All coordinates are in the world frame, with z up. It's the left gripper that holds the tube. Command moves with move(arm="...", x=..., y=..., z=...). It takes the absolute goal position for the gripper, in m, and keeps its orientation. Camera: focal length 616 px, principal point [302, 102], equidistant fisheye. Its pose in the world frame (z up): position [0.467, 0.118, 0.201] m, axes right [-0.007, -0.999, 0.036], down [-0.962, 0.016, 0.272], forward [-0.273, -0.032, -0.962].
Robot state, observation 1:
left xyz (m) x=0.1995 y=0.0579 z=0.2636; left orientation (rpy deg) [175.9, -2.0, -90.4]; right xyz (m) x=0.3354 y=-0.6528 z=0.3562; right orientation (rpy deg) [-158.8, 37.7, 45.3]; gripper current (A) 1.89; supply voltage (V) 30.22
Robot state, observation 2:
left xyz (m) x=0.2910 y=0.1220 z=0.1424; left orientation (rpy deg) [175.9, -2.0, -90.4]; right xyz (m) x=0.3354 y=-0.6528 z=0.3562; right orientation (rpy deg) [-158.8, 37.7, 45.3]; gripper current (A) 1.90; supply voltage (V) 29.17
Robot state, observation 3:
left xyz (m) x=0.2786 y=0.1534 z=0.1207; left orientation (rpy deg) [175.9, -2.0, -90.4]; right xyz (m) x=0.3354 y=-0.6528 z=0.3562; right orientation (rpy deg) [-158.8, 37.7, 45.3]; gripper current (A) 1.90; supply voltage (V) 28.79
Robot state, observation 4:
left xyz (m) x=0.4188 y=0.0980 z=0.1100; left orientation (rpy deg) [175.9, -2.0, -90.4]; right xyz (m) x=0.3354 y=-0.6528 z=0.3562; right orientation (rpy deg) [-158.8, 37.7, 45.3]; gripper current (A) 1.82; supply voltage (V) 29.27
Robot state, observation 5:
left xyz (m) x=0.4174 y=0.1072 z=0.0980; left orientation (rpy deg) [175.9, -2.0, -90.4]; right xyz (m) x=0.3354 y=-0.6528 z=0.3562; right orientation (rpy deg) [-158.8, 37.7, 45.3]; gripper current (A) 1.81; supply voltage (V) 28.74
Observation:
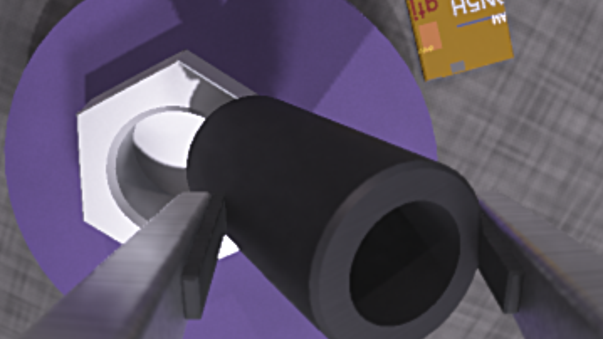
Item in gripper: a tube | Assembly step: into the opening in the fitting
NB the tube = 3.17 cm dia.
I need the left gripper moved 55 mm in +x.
move(arm="left", x=0.4724, y=0.1072, z=0.0980)
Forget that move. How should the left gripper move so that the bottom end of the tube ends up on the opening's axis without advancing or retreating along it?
move(arm="left", x=0.4105, y=0.1268, z=0.0980)
